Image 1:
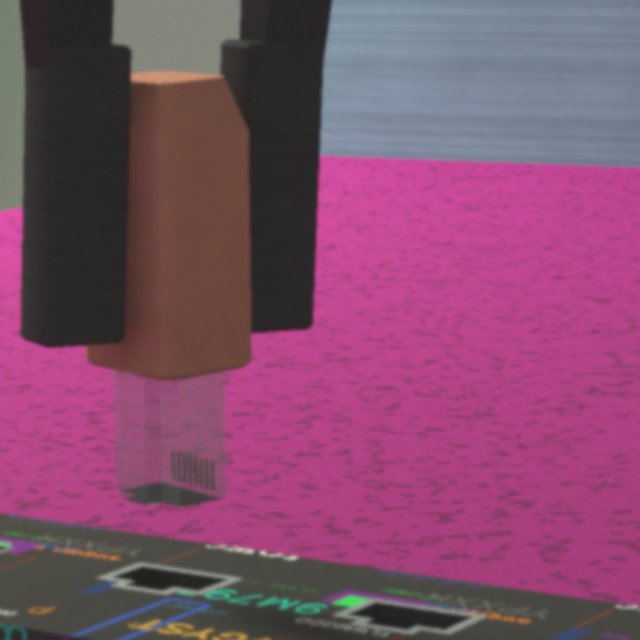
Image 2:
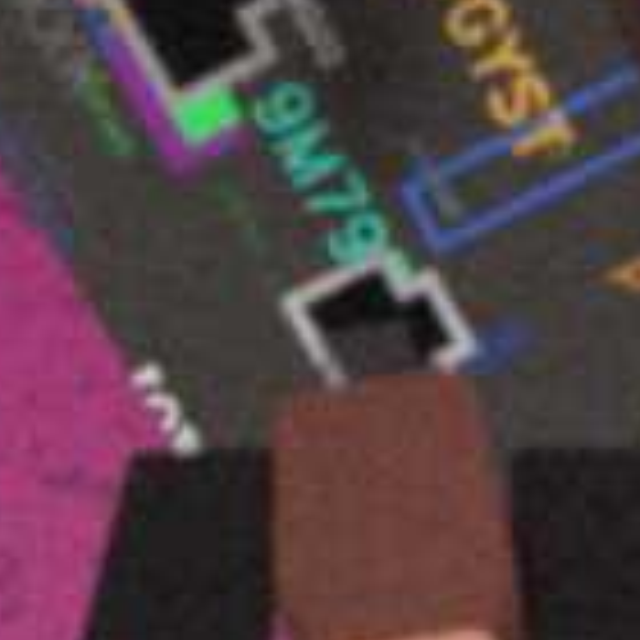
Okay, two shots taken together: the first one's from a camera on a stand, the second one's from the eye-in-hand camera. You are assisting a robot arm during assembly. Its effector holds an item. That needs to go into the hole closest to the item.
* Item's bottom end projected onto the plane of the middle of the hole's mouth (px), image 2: (375, 348)
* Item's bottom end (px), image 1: (170, 494)
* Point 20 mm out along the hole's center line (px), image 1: (170, 406)
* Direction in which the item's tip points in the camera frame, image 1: [0.04, 0.98, 0.22]
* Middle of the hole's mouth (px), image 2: (376, 348)
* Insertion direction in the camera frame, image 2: [-0.01, -0.38, 0.92]
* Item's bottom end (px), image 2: (377, 399)
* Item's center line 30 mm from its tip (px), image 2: (401, 588)
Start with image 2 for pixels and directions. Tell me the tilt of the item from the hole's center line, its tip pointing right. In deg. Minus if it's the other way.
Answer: -2
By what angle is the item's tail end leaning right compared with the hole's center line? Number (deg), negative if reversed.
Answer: 2
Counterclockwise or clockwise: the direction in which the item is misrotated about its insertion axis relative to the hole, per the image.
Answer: clockwise
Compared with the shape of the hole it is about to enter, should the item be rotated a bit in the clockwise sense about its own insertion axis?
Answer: No
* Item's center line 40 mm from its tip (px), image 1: (163, 143)
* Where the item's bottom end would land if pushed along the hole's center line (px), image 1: (170, 578)
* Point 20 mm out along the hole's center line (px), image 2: (380, 458)
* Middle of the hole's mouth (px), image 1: (169, 578)
